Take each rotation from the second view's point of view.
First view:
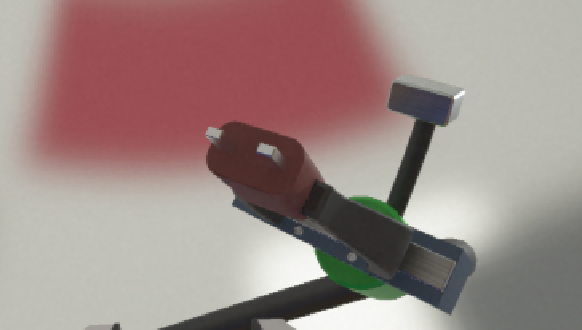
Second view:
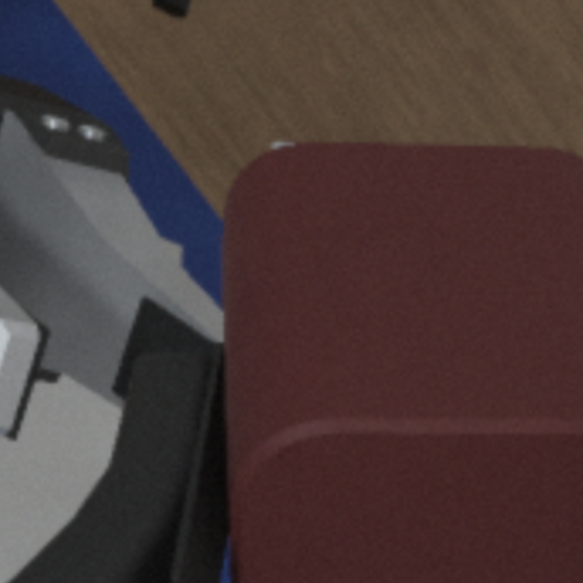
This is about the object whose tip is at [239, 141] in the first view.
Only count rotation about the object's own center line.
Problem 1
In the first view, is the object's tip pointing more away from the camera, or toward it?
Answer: Toward
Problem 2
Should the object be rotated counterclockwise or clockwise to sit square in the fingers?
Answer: Counterclockwise
